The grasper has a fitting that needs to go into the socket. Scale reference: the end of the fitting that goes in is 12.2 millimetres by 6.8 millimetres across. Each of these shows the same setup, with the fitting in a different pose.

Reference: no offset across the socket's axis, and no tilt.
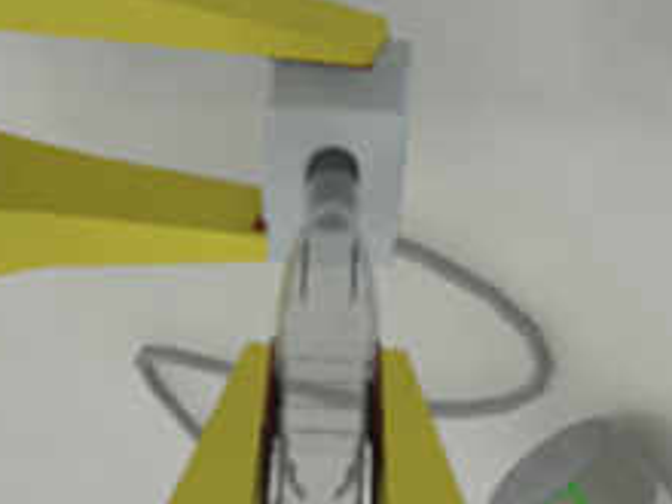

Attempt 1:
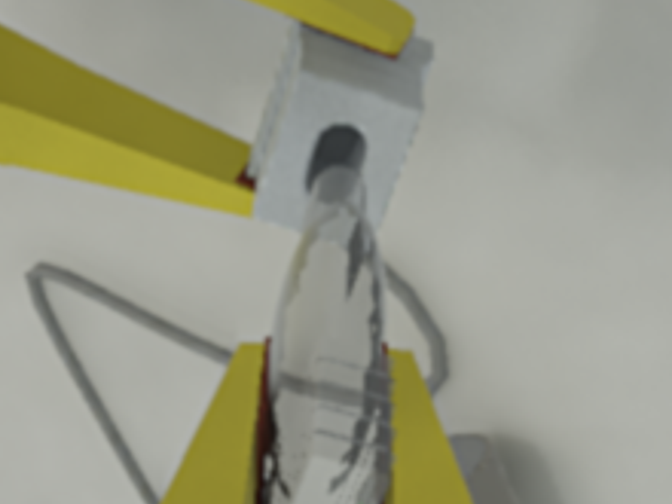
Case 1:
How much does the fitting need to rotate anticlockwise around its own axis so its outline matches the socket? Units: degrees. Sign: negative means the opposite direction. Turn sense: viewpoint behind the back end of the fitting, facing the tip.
0
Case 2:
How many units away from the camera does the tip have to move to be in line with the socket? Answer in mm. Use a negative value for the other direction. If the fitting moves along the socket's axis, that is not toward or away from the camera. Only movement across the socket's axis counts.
0
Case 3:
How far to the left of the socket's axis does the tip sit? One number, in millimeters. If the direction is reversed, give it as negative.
0

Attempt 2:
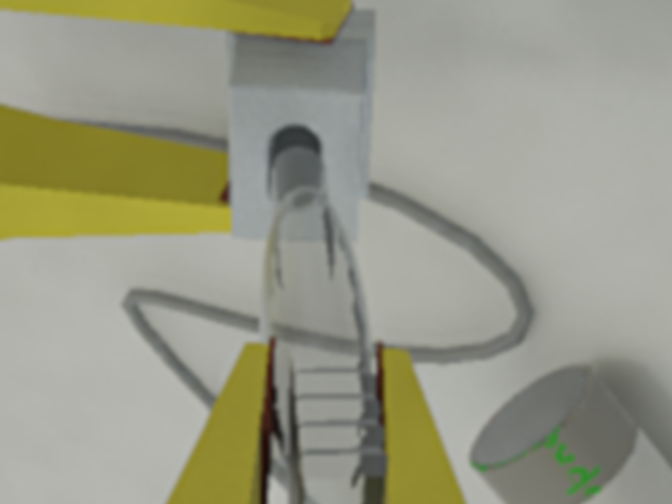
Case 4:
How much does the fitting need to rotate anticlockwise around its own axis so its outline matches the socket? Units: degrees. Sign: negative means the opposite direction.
1
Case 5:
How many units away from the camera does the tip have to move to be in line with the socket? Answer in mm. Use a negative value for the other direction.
2
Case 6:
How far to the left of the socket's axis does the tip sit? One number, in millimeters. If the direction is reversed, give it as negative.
-1

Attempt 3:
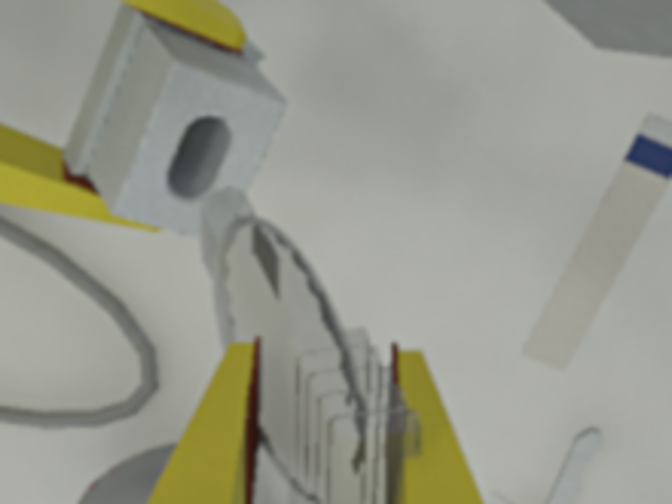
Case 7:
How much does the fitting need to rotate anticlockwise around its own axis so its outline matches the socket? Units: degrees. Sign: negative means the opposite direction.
-25
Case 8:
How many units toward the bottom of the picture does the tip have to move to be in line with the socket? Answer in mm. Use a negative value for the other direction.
-3
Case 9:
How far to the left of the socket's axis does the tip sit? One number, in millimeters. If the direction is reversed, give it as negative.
1

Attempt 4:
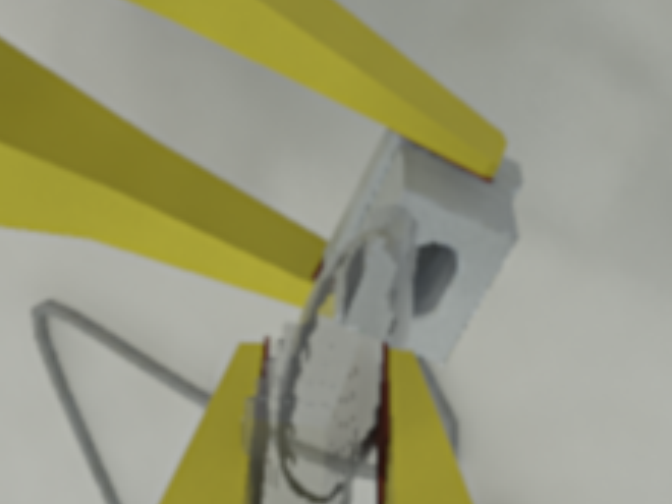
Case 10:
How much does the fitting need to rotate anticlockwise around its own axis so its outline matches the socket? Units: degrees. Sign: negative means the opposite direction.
-22
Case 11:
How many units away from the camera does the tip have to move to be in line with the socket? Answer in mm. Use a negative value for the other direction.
9
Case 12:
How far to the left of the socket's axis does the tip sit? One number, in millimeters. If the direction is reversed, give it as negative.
4

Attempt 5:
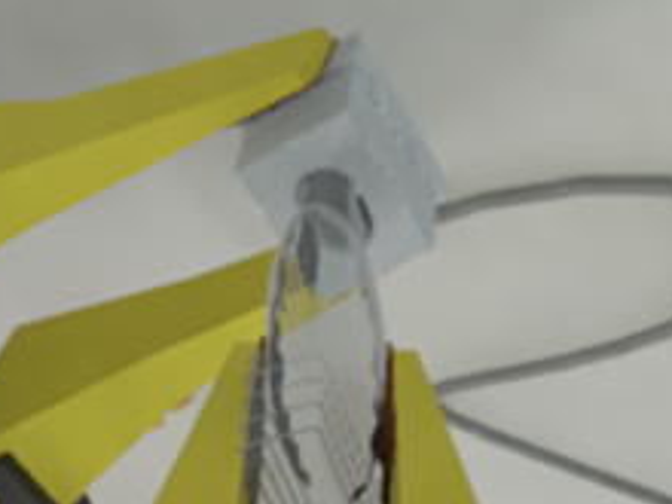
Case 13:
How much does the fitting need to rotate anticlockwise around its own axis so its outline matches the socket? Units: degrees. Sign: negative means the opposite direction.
13
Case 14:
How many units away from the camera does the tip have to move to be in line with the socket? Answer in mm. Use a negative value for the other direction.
2
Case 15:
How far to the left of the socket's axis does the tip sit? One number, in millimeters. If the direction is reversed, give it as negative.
0

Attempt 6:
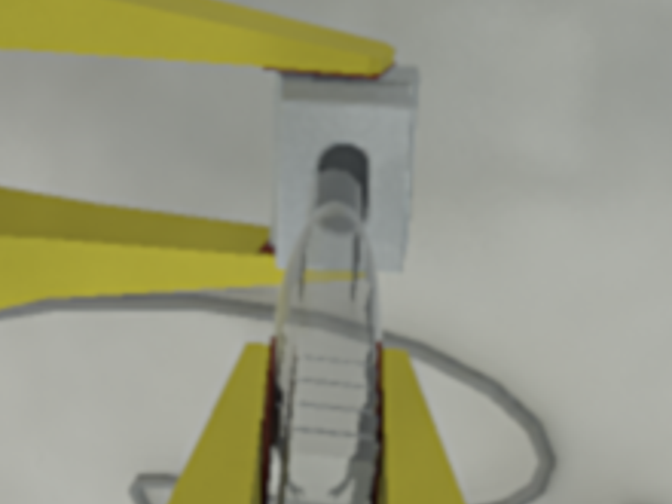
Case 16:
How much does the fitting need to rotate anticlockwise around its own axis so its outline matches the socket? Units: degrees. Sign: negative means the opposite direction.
5
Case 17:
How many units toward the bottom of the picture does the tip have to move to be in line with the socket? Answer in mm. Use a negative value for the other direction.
-1
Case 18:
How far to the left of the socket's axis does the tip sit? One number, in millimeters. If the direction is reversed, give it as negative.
2

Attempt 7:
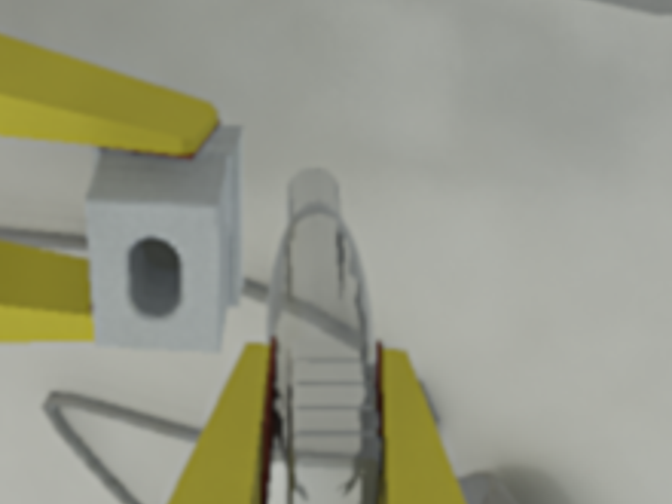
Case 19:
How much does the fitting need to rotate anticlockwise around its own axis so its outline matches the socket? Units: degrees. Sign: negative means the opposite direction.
0
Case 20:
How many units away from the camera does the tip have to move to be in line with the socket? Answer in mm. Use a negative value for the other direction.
15
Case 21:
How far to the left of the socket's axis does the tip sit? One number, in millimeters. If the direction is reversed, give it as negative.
-19
